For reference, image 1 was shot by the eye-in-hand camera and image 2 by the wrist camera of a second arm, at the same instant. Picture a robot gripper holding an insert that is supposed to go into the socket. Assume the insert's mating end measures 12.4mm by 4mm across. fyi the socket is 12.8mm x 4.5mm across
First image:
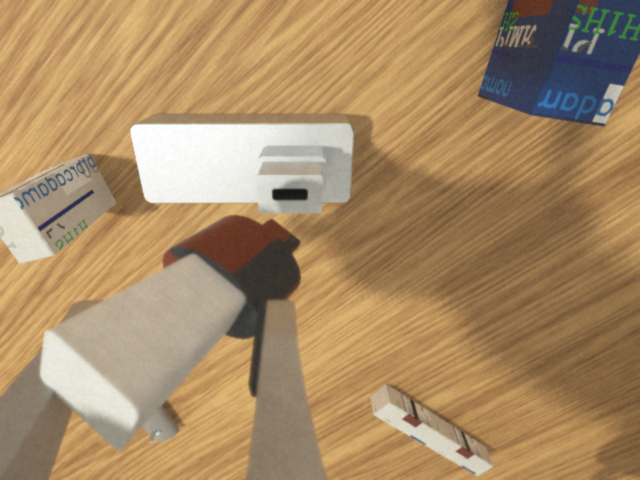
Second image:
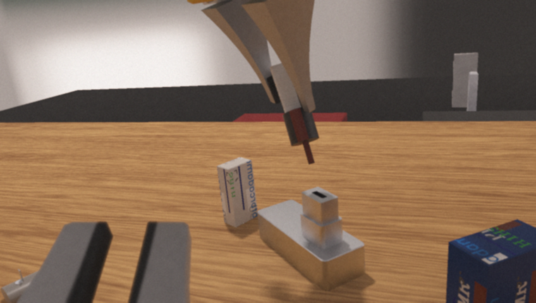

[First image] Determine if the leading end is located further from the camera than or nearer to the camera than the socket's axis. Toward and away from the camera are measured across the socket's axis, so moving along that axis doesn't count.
Further

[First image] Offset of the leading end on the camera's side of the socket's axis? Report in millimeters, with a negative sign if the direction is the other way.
-4.1

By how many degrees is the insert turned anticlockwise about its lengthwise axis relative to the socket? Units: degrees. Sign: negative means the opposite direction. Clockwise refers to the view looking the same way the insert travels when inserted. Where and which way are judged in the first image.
-30

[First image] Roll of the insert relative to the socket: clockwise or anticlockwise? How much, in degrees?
30 degrees clockwise

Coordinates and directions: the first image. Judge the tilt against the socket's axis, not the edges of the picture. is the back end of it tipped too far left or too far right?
left

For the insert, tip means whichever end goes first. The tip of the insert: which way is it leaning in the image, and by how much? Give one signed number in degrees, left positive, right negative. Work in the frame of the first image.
-25°

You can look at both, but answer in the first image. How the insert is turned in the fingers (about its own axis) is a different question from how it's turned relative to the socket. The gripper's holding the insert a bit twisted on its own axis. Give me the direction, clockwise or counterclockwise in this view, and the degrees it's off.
Clockwise, 30°

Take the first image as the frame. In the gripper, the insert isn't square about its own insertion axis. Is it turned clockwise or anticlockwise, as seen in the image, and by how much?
clockwise, 30°
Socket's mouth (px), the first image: (289, 194)
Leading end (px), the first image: (283, 233)
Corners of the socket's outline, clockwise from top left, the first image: (271, 188), (308, 188), (308, 200), (272, 200)
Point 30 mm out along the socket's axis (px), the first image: (284, 232)
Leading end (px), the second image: (311, 163)
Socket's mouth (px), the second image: (319, 194)
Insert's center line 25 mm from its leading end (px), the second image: (301, 127)
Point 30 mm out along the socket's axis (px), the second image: (316, 152)
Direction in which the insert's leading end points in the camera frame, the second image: [0.27, 0.96, -0.09]
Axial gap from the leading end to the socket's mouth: 23.0 mm
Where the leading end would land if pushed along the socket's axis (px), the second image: (313, 195)
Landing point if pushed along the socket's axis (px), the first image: (287, 204)

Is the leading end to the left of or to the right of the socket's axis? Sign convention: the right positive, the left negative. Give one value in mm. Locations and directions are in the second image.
-3.8

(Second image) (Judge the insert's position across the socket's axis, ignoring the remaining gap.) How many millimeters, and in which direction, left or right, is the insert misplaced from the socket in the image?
3.8 mm, left
